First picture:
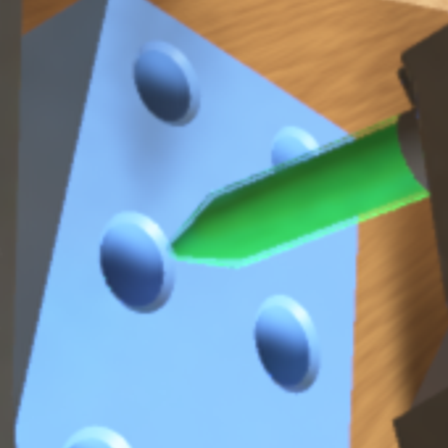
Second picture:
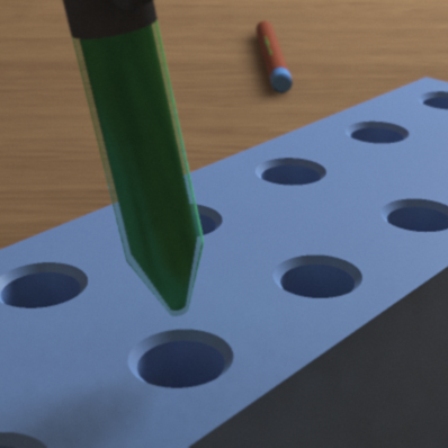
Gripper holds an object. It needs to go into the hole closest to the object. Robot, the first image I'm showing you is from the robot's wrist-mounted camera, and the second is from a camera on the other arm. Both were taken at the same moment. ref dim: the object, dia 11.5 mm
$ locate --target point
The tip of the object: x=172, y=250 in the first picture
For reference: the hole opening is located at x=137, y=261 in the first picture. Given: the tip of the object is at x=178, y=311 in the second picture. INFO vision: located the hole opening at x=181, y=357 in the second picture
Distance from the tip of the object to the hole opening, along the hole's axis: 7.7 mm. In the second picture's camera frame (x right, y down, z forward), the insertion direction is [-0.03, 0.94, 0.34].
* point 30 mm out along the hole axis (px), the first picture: x=274, y=205
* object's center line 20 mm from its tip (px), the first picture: x=279, y=208
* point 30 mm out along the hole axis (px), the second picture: x=178, y=172
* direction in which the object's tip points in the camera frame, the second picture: [0.15, 0.93, 0.33]
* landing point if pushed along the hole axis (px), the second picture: x=179, y=355
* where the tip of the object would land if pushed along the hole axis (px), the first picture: x=139, y=263
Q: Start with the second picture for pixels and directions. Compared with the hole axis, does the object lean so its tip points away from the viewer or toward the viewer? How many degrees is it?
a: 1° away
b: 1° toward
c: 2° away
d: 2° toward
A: d
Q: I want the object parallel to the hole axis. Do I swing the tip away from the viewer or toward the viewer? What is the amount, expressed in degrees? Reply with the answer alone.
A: 2° away
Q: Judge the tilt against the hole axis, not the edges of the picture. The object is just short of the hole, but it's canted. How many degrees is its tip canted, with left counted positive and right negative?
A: -10°
